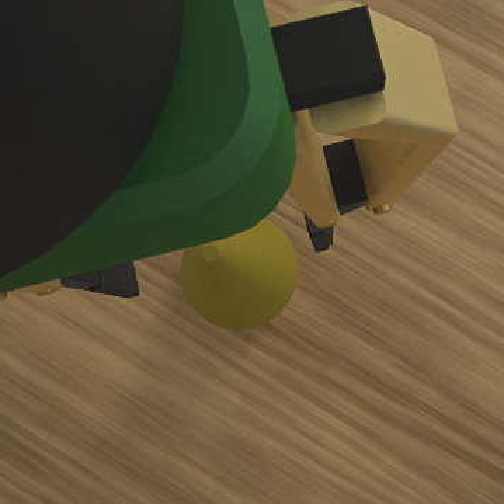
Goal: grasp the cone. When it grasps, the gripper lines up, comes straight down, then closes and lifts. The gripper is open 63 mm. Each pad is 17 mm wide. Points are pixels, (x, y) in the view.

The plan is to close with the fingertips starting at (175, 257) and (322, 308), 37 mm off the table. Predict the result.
It's held firmly, and lifts cleanly.
